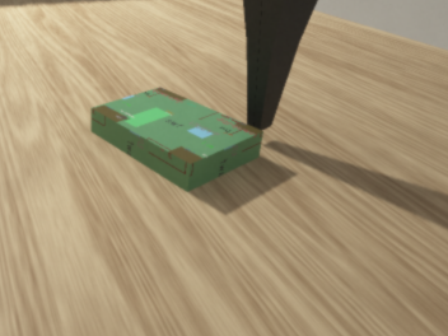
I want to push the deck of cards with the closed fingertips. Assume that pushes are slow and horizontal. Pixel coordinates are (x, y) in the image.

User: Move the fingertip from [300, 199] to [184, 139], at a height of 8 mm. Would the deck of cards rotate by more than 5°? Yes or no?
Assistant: No

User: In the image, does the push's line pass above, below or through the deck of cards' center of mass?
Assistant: Through it
